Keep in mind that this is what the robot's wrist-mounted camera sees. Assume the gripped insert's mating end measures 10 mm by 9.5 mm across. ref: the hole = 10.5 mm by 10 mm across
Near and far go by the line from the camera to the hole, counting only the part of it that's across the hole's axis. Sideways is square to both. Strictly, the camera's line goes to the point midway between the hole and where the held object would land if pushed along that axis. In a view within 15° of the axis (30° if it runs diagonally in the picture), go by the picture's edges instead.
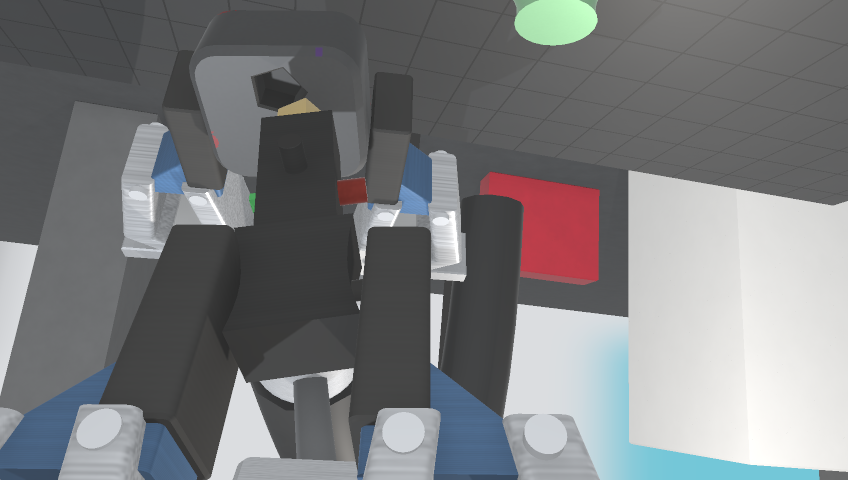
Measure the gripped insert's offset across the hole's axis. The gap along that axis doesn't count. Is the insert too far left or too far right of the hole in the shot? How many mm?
Right, 6 mm
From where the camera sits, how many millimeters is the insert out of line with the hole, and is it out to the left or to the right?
6 mm, to the right
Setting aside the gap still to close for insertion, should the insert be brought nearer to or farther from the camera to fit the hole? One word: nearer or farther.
nearer
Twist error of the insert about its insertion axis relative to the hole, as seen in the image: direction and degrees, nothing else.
counterclockwise 3°
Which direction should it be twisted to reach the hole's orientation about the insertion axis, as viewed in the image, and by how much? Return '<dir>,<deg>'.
clockwise,3
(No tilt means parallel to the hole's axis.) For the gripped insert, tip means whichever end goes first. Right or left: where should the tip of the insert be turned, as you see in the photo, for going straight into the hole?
right
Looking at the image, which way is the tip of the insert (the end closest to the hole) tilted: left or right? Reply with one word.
left
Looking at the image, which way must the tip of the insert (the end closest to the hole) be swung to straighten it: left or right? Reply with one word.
right
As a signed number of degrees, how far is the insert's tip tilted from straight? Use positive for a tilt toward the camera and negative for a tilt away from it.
-4°
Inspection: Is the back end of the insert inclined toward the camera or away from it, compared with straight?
The back end is inclined 4° toward the camera.
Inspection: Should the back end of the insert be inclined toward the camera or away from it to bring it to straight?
The back end should be inclined 4° away from the camera.
